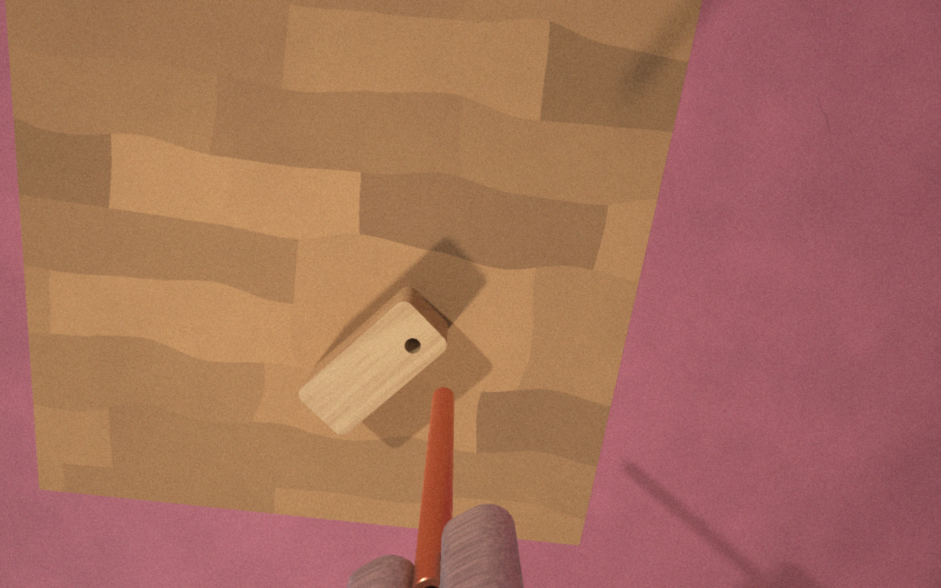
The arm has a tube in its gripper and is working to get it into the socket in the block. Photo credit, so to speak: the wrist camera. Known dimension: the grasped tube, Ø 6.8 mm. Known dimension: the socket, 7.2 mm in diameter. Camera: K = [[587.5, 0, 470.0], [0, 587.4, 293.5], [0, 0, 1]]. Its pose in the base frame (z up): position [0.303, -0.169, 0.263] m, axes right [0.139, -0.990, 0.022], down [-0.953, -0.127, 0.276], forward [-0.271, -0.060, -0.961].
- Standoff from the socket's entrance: 72.6 mm
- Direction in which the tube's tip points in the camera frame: [-0.02, -0.23, 0.97]
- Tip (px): (443, 397)
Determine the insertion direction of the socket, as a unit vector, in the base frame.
[0.00, 0.00, -1.00]
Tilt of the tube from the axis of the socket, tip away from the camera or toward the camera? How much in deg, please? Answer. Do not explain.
Away, 3°
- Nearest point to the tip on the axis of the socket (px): (395, 429)
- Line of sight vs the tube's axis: 23°
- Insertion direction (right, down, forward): [-0.02, -0.28, 0.96]
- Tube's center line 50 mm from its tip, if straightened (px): (438, 495)
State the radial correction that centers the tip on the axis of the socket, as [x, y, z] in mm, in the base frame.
[-12.8, 13.4, 0.0]
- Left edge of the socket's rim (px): (404, 344)
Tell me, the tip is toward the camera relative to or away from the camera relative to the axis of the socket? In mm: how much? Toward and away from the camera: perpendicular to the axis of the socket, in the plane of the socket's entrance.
Toward, 12.8 mm
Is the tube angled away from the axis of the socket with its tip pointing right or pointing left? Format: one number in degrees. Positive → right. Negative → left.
0
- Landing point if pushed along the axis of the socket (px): (447, 321)
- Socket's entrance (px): (412, 345)
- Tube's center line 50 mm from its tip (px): (437, 486)
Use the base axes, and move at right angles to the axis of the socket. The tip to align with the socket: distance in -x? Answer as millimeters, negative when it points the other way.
12.8
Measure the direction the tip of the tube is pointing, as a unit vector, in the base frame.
[-0.05, -0.01, -1.00]
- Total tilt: 3°
